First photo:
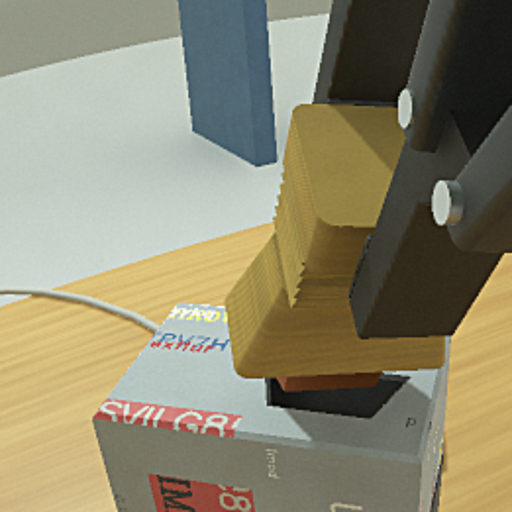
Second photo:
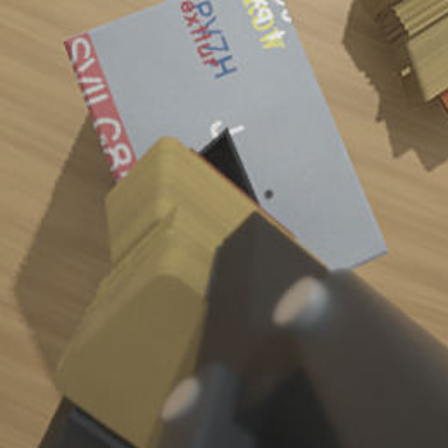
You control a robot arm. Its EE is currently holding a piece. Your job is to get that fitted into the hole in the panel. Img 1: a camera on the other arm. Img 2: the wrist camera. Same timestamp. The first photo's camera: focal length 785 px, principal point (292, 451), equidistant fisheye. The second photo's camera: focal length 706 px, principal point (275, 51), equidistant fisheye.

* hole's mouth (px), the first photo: (327, 389)
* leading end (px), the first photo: (324, 364)
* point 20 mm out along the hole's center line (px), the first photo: (324, 312)
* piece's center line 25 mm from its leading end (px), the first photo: (347, 294)
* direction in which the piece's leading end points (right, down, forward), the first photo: [-0.15, 0.45, 0.88]
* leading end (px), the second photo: (223, 211)
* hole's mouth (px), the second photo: (222, 213)
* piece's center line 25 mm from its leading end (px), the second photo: (210, 268)
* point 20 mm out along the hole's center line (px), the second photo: (229, 217)
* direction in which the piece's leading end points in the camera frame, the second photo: [0.03, -0.21, 0.98]
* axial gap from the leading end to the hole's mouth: 6.6 mm
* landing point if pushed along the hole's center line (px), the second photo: (221, 210)
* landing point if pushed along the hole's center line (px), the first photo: (325, 388)
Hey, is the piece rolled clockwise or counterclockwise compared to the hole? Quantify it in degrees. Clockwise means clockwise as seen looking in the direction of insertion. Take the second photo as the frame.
26 degrees counterclockwise
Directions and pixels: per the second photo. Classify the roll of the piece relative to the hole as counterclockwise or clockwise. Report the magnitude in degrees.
26 degrees counterclockwise
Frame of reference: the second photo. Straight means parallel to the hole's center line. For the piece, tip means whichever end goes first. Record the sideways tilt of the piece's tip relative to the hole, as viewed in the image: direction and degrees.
Right, 10°
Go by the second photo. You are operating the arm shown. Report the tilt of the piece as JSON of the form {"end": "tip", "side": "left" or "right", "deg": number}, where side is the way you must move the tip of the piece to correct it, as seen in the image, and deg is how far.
{"end": "tip", "side": "left", "deg": 10}
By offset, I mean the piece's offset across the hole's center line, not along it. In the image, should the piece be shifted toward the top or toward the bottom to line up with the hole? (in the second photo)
Toward the bottom
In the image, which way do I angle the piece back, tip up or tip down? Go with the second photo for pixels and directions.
Tip down
